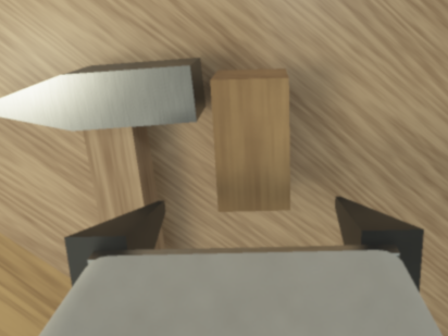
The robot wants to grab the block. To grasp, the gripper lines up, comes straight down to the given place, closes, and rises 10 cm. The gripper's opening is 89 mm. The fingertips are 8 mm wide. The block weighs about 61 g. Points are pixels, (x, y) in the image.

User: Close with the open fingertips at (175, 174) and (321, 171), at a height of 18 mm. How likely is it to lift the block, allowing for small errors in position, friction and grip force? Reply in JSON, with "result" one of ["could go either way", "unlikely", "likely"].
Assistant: {"result": "likely"}
